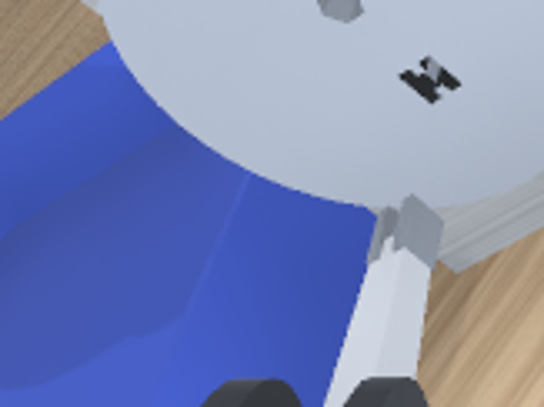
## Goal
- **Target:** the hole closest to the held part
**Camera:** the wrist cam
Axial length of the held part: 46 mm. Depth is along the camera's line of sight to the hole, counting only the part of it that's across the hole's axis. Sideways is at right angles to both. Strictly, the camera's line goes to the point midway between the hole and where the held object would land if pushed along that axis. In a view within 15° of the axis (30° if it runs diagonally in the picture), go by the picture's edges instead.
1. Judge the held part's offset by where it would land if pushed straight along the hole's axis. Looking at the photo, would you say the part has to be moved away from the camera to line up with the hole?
Yes
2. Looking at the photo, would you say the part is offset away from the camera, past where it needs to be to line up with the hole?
No
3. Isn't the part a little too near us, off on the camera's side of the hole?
Yes
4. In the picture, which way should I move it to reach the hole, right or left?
left
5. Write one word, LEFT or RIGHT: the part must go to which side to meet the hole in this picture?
LEFT
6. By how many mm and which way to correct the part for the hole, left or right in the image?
1.8 mm left
